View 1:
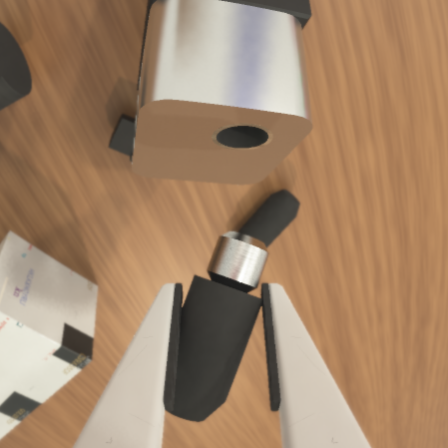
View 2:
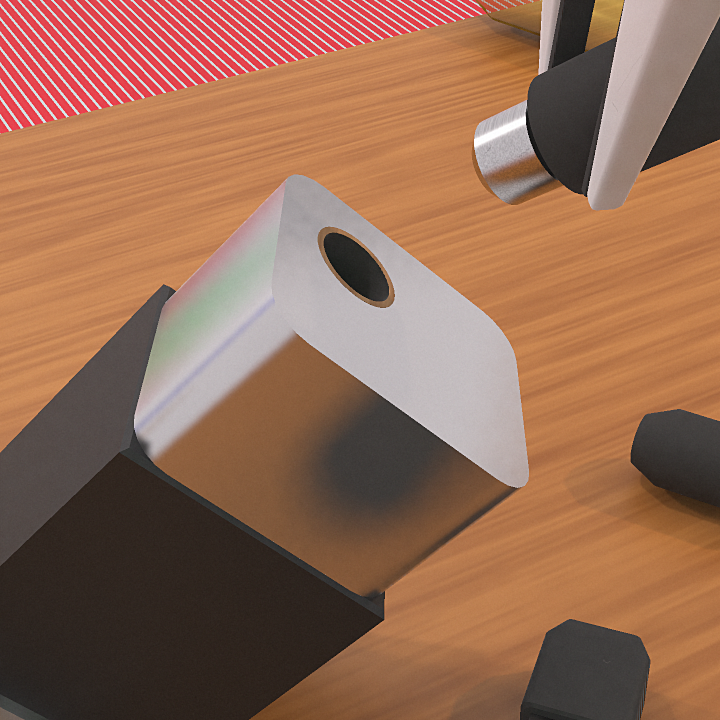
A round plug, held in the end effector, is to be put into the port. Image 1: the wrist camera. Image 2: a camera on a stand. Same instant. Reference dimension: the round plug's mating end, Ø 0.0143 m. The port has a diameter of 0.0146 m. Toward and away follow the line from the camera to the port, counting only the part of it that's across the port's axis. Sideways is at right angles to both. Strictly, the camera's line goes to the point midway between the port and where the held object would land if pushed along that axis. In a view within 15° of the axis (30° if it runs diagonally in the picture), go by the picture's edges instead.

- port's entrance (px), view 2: [356, 266]
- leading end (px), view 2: [490, 167]
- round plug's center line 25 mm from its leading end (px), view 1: [214, 325]
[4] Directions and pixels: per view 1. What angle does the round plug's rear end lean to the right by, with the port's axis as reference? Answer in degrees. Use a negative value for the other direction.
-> -20
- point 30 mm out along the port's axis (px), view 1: [244, 243]
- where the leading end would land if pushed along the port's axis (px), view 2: [374, 274]
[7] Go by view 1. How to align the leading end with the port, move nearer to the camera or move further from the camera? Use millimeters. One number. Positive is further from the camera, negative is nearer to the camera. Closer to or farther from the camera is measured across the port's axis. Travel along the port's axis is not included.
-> -4.4
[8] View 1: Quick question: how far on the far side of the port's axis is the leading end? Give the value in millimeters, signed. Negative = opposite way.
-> 4.4
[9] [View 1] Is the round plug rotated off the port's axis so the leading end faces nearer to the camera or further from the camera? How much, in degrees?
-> 4 degrees nearer
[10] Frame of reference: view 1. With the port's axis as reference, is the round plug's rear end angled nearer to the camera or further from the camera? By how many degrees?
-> 4 degrees further
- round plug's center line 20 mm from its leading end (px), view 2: [598, 119]
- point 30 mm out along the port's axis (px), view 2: [484, 147]
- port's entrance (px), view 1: [242, 137]
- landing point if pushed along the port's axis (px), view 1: [245, 144]
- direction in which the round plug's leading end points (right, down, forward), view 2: [-0.74, 0.27, 0.61]
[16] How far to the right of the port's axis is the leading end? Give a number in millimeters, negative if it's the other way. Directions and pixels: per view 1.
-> 0.7
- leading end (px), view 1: [246, 237]
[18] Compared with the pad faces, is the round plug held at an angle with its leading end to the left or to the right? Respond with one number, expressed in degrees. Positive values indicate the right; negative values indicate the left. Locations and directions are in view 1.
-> 20
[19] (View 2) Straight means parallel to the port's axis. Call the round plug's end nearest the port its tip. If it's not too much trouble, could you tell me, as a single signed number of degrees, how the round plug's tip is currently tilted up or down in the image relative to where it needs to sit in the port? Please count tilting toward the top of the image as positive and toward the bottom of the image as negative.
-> +16°
